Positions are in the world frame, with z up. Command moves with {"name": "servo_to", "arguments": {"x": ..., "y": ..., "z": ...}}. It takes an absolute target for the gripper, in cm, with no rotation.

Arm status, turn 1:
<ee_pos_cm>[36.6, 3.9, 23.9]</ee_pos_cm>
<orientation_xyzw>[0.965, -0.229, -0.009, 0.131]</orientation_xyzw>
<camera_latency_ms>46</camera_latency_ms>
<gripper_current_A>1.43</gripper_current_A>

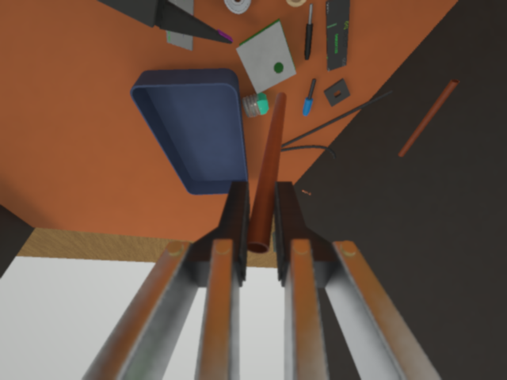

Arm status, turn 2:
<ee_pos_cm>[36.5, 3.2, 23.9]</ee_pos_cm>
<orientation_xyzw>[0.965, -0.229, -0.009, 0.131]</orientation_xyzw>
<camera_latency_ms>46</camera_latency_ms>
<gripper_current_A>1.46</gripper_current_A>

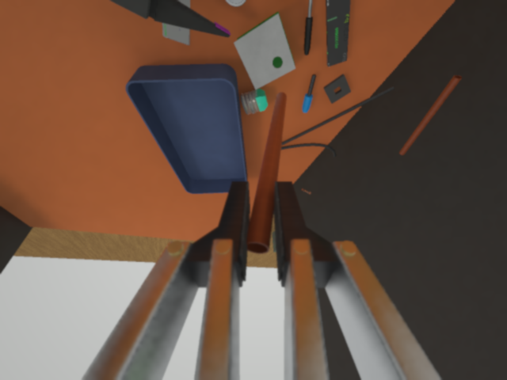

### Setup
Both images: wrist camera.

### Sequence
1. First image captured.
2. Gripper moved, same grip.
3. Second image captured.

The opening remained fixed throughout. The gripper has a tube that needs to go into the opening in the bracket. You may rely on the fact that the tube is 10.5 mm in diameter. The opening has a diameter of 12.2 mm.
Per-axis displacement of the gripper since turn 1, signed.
[-0.1, -0.7, 0.0]
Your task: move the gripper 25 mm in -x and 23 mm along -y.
{"name": "servo_to", "arguments": {"x": 34.0, "y": 0.9, "z": 23.9}}
